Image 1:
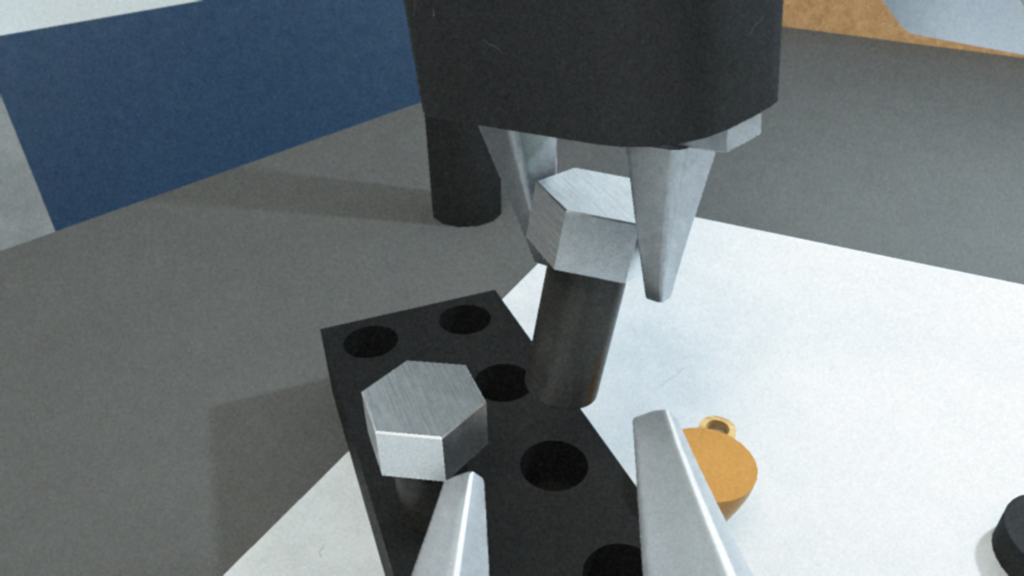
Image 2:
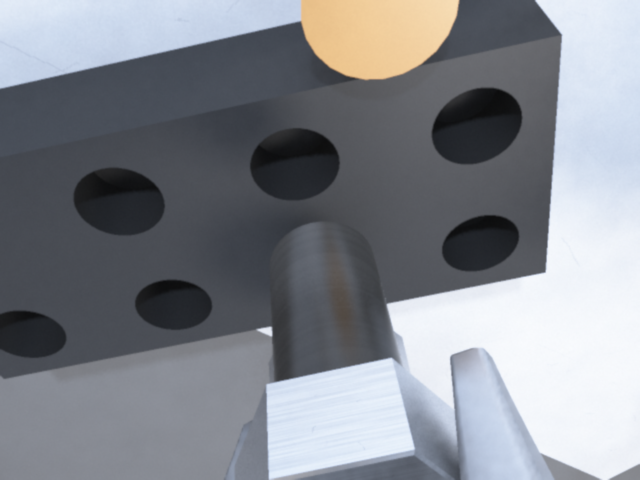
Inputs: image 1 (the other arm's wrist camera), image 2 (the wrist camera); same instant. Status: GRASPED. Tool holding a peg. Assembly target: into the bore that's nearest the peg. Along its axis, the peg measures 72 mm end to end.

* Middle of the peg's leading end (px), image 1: [560, 388]
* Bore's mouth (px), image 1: [554, 464]
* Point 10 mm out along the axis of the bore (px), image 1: [554, 445]
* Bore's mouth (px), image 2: [295, 166]
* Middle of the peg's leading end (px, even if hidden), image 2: [321, 263]
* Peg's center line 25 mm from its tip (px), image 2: [332, 332]
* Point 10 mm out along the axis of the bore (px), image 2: [297, 188]
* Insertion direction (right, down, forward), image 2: [-0.09, -0.68, 0.73]
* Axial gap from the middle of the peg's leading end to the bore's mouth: 40.2 mm
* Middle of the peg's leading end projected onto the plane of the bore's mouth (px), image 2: [308, 163]
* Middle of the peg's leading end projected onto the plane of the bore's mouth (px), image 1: [558, 471]

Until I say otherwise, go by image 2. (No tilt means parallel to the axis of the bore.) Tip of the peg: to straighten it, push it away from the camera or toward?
Toward

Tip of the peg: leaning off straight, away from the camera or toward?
Away

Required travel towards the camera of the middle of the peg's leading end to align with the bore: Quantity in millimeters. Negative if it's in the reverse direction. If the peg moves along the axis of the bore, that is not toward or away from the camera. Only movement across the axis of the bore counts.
-0.4

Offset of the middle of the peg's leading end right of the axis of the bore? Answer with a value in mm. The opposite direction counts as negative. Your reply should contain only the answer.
3.8

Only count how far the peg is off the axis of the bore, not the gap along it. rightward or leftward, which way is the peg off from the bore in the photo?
rightward
